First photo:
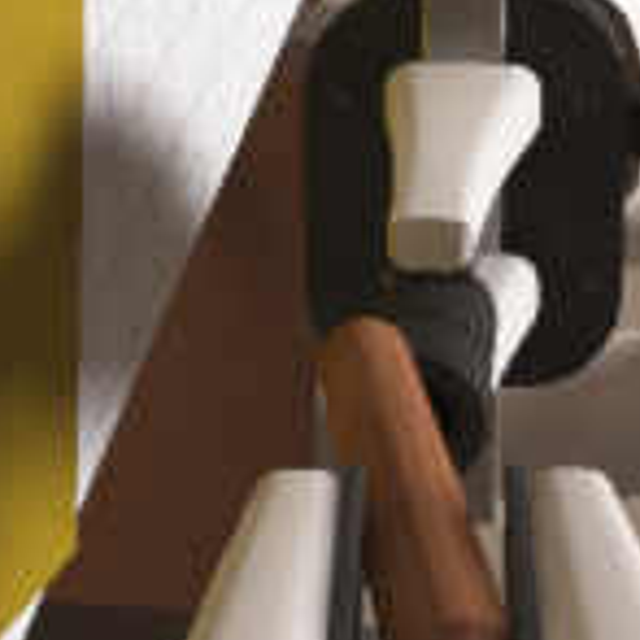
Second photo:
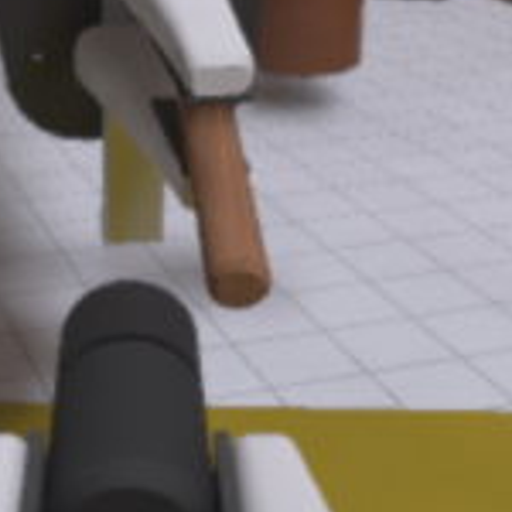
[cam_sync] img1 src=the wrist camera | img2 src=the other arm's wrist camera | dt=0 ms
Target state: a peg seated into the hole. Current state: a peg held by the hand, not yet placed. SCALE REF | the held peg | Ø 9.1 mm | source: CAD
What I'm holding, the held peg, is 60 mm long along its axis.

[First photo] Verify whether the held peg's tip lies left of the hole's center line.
yes
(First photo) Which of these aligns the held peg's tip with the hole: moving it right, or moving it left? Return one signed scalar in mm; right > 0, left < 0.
7.2
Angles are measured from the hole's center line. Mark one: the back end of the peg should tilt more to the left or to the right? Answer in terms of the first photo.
left
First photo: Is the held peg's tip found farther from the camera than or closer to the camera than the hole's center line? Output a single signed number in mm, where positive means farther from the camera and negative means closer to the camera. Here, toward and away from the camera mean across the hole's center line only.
-13.8
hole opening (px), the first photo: (414, 423)
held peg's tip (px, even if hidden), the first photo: (361, 357)
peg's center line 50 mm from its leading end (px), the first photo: (439, 613)
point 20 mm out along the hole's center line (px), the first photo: (399, 493)
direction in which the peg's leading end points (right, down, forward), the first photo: [-0.14, -0.20, 0.97]
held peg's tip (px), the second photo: (240, 289)
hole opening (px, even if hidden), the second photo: (129, 341)
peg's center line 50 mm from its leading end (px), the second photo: (205, 106)
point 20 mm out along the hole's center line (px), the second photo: (129, 272)
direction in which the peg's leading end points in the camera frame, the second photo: [0.04, 0.51, -0.86]
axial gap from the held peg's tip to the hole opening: 22.2 mm
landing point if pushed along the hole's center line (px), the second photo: (254, 368)
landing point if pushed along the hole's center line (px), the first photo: (383, 293)
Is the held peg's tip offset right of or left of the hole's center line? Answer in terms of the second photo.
right
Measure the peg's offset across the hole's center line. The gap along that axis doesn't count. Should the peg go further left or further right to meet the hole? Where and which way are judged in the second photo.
left
